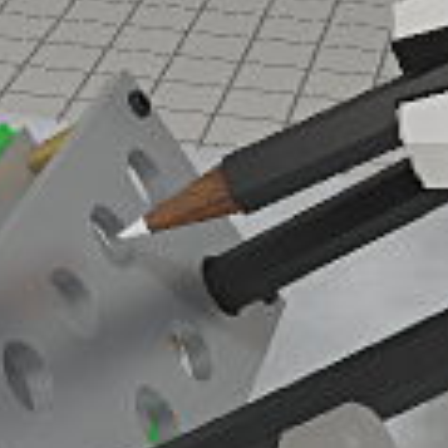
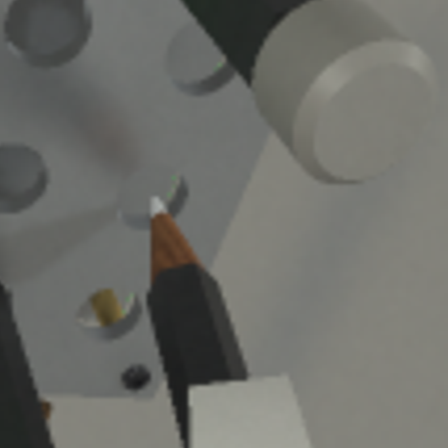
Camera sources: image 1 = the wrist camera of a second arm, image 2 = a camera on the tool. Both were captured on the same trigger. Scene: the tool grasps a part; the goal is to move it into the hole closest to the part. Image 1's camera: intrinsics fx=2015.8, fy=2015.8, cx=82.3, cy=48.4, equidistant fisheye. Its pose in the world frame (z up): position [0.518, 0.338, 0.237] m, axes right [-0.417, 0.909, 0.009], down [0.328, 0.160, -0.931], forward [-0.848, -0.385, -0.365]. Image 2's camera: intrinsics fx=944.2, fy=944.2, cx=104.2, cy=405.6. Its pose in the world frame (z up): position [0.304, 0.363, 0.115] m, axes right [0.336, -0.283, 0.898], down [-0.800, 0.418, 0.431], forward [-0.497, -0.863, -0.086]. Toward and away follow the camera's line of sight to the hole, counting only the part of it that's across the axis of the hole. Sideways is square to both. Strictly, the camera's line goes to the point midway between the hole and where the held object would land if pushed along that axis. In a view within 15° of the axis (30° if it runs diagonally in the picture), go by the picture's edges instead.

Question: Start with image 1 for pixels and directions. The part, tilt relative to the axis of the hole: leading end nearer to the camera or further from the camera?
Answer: nearer
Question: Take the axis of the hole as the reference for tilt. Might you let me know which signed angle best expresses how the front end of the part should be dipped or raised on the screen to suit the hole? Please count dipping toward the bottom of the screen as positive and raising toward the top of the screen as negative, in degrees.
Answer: +3.8°
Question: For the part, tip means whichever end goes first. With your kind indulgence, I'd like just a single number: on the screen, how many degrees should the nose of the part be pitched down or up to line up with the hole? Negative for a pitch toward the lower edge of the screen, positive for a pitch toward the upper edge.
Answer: -3.8°
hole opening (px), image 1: x=113, y=237
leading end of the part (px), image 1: x=120, y=236
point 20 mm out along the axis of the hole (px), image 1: x=217, y=181
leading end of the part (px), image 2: x=154, y=199
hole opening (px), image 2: x=152, y=198
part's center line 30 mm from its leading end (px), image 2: x=196, y=341
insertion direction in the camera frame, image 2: [-0.26, -0.69, 0.68]
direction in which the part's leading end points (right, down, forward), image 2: [-0.14, -0.75, 0.65]
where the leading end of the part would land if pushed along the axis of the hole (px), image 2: x=151, y=194
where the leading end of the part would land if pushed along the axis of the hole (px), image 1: x=113, y=240
